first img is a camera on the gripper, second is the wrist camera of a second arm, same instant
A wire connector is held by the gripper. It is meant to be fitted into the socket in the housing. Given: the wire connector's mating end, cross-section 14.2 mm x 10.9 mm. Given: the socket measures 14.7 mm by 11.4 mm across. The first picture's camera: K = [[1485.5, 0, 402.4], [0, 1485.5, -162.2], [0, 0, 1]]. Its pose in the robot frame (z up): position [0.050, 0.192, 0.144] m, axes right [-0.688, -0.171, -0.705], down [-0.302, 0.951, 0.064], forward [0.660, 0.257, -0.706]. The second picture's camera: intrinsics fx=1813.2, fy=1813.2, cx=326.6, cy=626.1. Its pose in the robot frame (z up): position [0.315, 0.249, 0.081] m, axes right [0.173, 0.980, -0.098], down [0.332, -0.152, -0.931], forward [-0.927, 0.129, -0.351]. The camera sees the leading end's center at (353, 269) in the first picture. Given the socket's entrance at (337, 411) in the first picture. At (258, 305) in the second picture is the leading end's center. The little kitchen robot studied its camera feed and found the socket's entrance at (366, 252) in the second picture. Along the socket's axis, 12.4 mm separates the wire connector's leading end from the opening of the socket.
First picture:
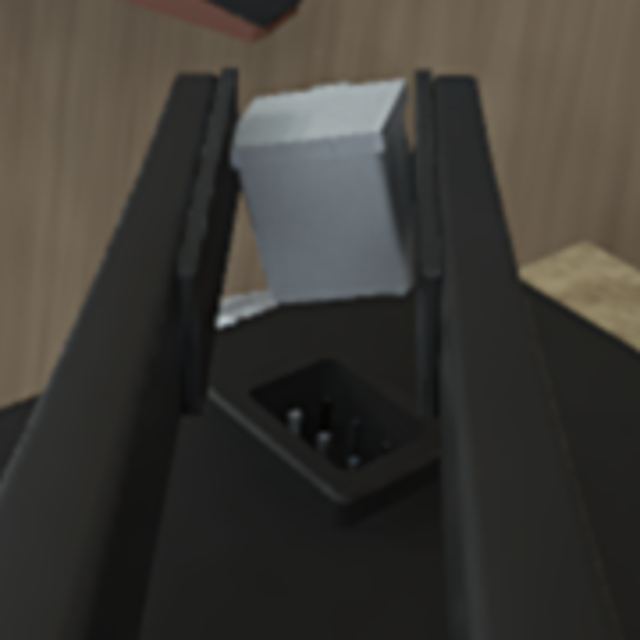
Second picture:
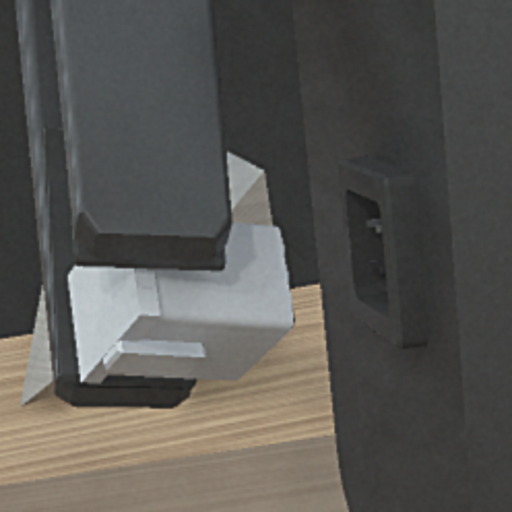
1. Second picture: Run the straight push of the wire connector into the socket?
Not yet. Swing the wire connector's back end 11 degrees toward the bottom of the picture and 17 degrees away from the viewer, pivoting on its leading end. Twist it 33 degrees clockwise, as seen from its back end. Shift the wire connector 3.8 mm toward the top of the picture and 3.0 mm away from the viewer. Then slide it straight in.

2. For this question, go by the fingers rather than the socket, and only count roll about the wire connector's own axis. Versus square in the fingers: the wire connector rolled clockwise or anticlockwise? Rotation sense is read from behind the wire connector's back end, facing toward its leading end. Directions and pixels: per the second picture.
clockwise

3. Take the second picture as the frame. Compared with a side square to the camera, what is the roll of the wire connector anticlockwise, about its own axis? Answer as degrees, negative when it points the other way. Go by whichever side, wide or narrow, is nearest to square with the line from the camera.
27
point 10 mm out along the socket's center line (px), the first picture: (350, 318)
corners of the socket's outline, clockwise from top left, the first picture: (243, 392), (330, 355), (433, 430), (345, 474)
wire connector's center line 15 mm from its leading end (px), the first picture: (318, 128)
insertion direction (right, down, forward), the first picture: [-0.14, 0.97, 0.22]
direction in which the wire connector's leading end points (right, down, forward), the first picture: [0.21, 0.95, 0.21]
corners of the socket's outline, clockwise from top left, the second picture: (344, 187), (379, 203), (390, 320), (354, 296)
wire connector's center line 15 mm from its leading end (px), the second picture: (117, 295)
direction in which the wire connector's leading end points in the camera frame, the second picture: [0.88, -0.02, 0.48]
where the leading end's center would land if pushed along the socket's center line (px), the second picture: (378, 288)
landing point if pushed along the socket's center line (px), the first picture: (337, 382)
